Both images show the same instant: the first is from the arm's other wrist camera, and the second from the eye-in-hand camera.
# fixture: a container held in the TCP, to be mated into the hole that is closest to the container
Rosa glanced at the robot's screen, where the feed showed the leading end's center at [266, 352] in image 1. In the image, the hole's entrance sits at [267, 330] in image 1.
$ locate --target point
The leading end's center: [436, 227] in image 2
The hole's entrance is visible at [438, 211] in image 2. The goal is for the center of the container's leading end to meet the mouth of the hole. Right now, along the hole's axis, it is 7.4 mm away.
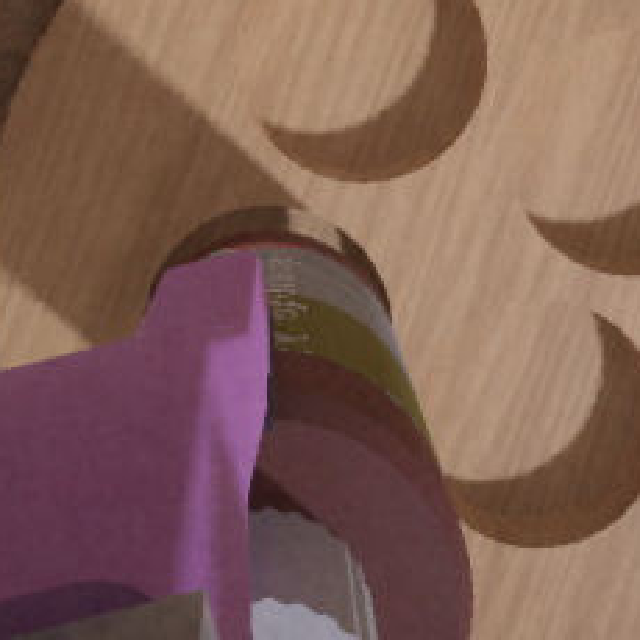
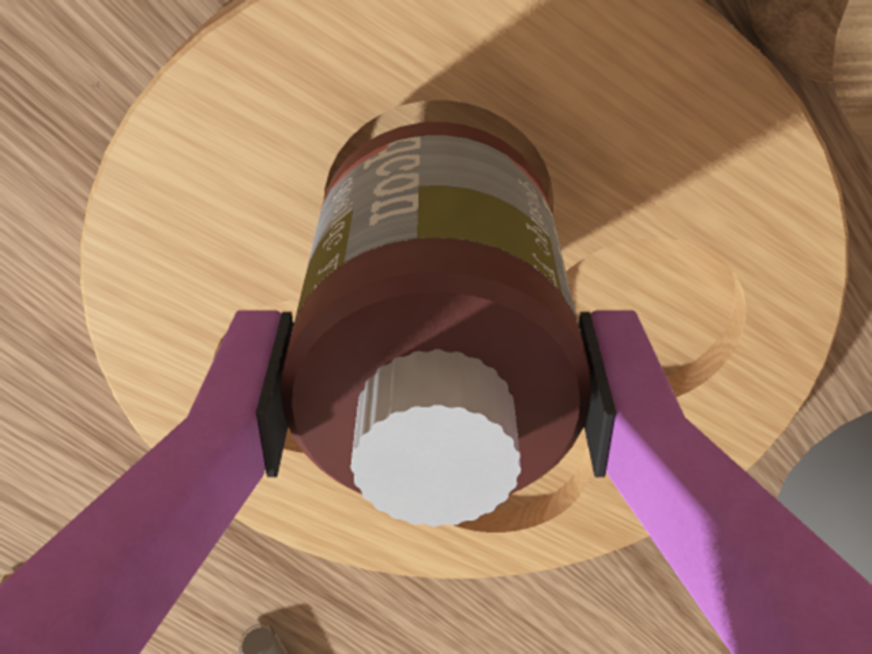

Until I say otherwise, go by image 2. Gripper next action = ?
It's lined up and straight, so push it straight in.
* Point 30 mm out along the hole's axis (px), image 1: [267, 422]
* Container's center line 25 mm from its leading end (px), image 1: [266, 435]
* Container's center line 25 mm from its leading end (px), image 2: [436, 293]
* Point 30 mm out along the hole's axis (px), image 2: [438, 288]
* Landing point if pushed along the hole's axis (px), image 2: [436, 210]
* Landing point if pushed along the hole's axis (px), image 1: [266, 333]

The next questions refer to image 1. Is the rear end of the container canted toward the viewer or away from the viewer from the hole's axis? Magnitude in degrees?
0°

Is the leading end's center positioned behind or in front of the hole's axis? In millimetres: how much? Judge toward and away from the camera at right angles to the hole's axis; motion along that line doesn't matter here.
0.6 mm behind
